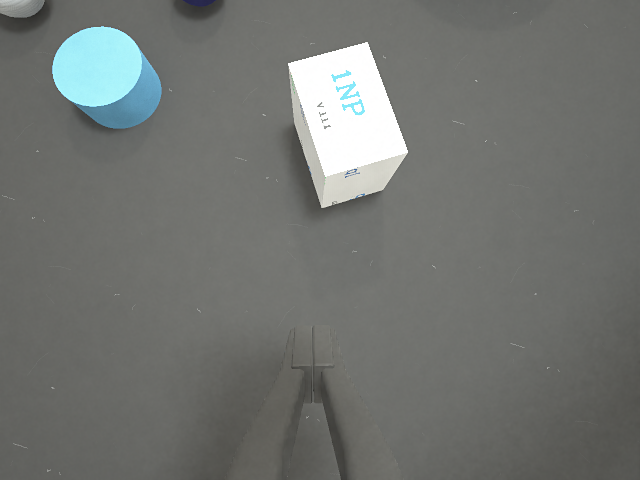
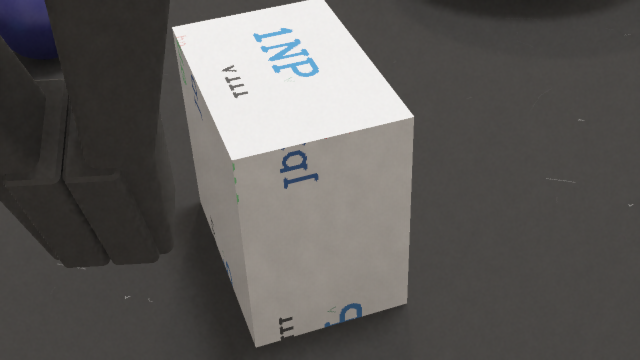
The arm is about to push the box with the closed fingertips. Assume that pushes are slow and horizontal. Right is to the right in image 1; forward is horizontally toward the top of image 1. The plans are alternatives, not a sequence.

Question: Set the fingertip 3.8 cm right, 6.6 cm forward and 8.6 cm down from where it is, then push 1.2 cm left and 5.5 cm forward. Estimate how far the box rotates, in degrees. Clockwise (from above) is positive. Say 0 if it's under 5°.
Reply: 0

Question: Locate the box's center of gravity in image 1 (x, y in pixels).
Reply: (341, 135)

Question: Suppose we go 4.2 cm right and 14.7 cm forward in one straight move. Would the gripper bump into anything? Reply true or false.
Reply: false

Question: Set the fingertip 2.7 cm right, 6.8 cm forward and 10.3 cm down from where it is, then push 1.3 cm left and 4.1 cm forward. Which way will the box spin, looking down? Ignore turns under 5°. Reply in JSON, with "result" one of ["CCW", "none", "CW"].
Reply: {"result": "CW"}

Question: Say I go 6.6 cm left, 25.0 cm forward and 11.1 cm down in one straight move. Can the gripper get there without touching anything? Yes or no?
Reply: Yes

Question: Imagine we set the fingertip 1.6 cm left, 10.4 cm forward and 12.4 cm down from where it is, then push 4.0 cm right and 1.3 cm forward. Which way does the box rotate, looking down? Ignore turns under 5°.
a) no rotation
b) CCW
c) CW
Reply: b

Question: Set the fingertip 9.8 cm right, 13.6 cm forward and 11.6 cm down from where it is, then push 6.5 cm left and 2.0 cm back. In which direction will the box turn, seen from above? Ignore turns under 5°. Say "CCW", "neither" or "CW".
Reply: CW

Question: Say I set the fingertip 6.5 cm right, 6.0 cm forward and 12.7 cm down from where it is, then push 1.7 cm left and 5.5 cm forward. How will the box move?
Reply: It slides, and turns counterclockwise by about 10° (seen from above).

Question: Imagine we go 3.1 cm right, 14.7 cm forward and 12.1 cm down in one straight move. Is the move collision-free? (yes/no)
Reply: no
